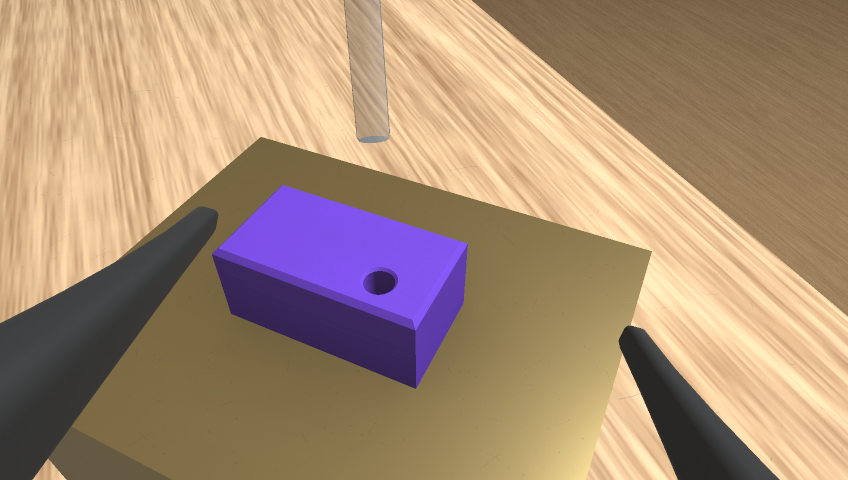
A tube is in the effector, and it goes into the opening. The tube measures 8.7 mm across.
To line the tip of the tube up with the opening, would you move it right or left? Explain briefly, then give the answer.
Tip at (373, 139), opening at (379, 280)
Gap along the axis ≈ 53.2 mm
Pushed straight in, it lands at (382, 279)
Its miss has a component of 3.3 px right
Scale that way ≈ 3.14 px/mm
Offset = 3.3 / 3.14 = 1.1 mm
=> Left
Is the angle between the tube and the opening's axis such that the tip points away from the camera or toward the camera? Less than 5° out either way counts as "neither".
Toward
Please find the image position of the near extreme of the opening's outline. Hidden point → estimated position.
(379, 292)
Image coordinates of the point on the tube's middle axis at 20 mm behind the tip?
(367, 59)
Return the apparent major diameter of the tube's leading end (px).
30 px
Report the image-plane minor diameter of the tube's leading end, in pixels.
7 px
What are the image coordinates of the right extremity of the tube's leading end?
(388, 138)
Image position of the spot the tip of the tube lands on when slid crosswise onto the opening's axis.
(369, 140)
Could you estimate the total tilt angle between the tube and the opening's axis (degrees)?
21°
